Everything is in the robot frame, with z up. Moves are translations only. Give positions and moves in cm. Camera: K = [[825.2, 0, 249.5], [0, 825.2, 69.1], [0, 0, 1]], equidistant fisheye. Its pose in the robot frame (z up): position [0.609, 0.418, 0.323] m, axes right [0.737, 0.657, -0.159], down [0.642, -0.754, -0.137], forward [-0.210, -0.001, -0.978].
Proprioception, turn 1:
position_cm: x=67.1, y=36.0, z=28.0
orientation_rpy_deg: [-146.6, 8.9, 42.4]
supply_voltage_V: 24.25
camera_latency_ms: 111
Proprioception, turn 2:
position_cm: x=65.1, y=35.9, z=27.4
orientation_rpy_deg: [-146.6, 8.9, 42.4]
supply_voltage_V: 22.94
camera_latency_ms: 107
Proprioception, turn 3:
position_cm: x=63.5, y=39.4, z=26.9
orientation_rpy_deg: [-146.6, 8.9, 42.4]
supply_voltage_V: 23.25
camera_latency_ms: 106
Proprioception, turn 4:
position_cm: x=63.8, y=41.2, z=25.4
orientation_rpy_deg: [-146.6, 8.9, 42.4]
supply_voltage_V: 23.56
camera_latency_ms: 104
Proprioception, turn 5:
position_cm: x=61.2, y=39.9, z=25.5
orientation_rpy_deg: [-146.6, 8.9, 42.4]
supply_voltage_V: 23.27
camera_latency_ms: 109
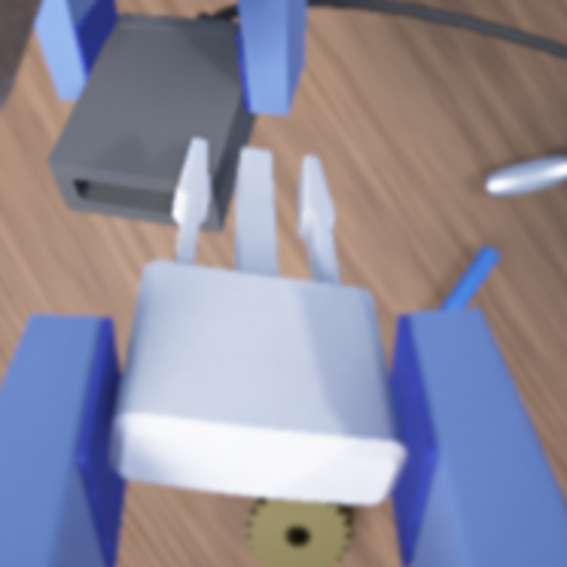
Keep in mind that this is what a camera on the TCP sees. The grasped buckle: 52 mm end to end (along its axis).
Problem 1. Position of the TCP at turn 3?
x=63.5, y=39.4, z=26.9

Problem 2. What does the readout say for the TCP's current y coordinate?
39.9 cm

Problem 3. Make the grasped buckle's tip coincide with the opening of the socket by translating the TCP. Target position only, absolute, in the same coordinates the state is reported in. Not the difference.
x=60.0, y=38.1, z=23.9

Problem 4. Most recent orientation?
[-146.6, 8.9, 42.4]
